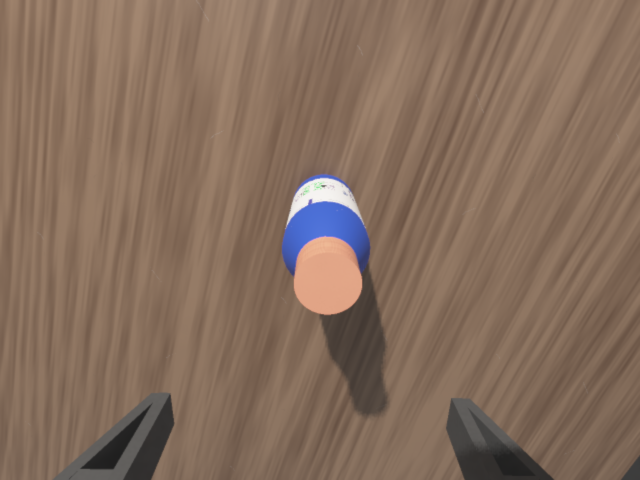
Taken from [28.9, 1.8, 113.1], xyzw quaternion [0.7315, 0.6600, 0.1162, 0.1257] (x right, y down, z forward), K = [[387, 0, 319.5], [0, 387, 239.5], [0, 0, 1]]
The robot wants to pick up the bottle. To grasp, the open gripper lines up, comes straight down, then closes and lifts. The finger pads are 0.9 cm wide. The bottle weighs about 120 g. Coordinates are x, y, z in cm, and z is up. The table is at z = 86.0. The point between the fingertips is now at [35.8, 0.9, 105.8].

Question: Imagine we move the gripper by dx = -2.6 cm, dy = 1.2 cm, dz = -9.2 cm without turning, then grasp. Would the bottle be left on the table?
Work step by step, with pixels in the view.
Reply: Open fingertips: [261, 203] and [411, 206]
Their height above the table: 10.6 cm
Way in: clear.
Between the pads: nothing. They close 0.9 cm to the side of it.
Answer: Yes

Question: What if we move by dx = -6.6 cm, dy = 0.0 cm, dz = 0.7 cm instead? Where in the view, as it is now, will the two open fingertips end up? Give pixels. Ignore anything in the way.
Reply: [65, 123] and [465, 134]

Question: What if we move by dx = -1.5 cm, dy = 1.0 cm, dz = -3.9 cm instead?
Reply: [237, 278] and [442, 282]

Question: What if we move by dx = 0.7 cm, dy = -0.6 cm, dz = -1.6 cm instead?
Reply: [174, 387] and [407, 391]
